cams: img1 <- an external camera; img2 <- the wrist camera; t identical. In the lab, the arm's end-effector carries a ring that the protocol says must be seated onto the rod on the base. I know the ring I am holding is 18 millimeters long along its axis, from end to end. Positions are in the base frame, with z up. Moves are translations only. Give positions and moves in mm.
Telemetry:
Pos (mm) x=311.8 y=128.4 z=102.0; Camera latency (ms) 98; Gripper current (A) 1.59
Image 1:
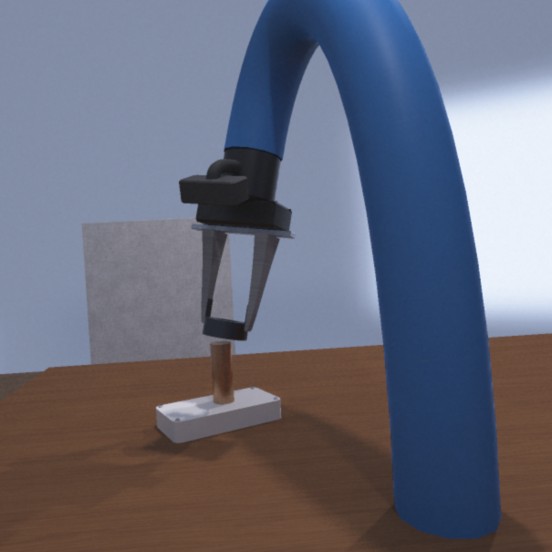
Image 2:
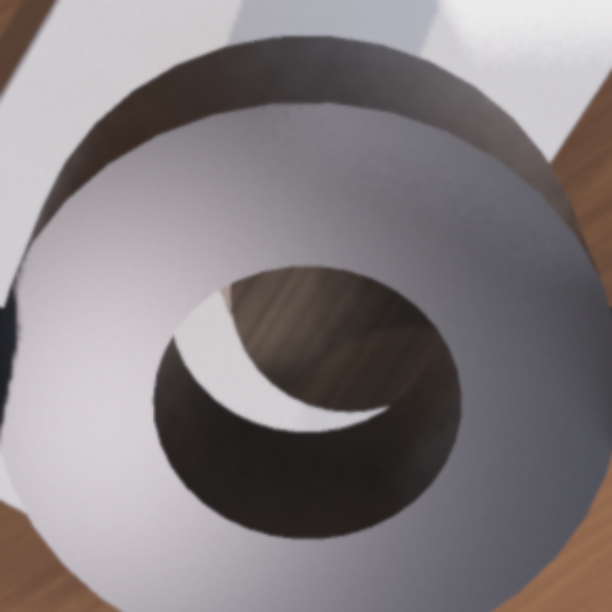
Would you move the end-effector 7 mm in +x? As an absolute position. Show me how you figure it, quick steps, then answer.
Now at x=311.8 y=128.4 z=102.0
Move by x=7.0 y=0.0 z=0.0
x: 311.8 + 7.0 = 318.8
y: 128.4 + 0.0 = 128.4
z: 102.0 + 0.0 = 102.0
Answer: x=318.8 y=128.4 z=102.0
